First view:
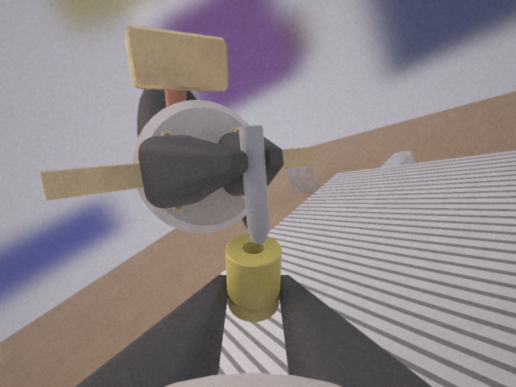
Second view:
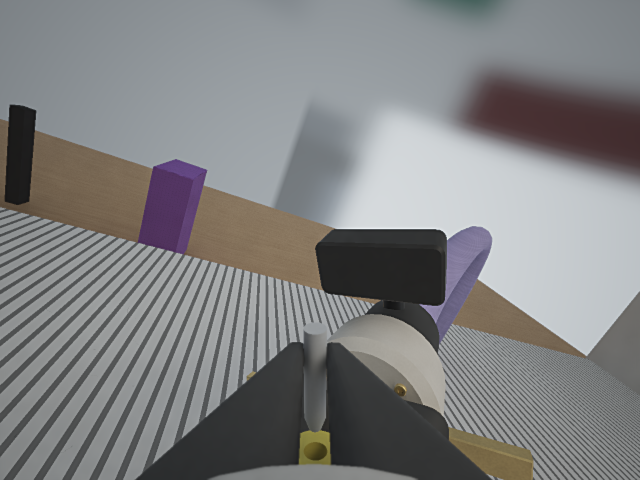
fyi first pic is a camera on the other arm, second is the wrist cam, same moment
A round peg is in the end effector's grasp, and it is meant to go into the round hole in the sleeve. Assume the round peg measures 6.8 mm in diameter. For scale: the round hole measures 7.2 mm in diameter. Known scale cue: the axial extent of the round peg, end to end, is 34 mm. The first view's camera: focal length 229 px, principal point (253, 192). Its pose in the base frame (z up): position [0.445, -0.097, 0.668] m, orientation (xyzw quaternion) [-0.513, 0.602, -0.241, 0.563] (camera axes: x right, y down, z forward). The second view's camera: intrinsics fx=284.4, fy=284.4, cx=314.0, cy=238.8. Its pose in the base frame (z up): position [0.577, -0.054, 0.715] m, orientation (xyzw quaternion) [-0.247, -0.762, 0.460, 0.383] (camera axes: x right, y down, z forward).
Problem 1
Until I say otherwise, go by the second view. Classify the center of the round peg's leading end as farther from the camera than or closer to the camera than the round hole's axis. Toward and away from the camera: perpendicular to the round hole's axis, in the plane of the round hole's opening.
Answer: farther

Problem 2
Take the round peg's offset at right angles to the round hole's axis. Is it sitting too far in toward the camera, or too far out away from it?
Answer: Too far out away from it

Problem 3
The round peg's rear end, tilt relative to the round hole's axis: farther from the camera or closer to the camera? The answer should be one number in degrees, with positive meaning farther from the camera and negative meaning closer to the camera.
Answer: -10
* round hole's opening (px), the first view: (253, 247)
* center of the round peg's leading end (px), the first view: (259, 241)
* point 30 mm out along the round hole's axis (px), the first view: (253, 157)
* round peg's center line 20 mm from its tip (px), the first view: (254, 176)
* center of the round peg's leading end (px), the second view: (315, 426)
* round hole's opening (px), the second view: (315, 450)
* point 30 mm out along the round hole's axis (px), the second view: (315, 352)
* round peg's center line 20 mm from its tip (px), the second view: (315, 370)
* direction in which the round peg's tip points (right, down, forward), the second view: [0.00, 0.98, 0.21]
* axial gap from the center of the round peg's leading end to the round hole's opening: 5 mm
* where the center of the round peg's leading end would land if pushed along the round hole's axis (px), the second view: (315, 441)
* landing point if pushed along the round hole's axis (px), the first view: (259, 253)

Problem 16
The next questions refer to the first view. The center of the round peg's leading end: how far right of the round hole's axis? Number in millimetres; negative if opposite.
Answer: +2

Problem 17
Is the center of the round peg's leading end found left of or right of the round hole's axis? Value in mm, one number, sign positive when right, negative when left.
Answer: +2
